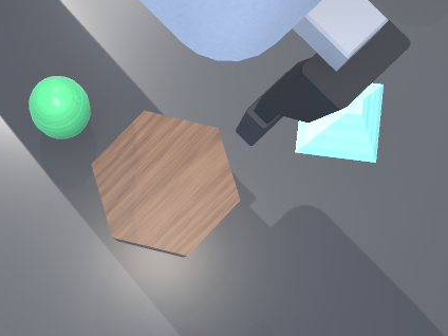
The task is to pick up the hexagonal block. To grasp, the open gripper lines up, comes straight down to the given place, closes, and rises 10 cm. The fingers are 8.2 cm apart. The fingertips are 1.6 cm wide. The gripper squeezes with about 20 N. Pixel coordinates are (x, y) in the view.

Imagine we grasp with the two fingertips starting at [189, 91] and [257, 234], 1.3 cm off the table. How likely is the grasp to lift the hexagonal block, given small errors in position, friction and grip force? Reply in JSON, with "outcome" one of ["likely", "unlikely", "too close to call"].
{"outcome": "too close to call"}
